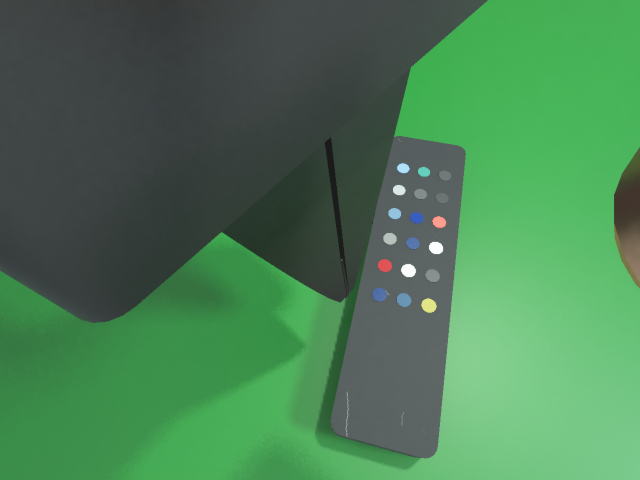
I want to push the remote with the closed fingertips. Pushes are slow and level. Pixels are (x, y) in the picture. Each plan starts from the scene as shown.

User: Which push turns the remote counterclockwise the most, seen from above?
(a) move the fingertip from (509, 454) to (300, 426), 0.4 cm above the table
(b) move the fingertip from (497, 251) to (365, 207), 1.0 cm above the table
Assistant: (b)

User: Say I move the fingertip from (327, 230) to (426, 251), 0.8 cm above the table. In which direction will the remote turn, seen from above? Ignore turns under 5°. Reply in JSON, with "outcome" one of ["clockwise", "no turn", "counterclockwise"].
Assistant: {"outcome": "clockwise"}

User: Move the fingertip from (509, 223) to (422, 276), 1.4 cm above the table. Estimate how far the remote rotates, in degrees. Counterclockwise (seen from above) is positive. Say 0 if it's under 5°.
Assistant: 0

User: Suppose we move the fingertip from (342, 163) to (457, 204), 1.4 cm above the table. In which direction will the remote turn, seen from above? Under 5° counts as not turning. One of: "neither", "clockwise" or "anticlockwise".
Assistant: clockwise

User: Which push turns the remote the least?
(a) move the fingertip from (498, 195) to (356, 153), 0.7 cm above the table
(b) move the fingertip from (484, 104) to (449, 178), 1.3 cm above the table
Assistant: (b)

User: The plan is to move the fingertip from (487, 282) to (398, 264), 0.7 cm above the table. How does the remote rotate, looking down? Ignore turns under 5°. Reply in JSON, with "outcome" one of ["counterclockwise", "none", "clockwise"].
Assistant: {"outcome": "counterclockwise"}

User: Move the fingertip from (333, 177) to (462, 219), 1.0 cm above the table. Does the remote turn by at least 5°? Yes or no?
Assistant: Yes

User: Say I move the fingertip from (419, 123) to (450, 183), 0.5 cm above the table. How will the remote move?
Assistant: It slides, and turns clockwise by about 10° (seen from above).
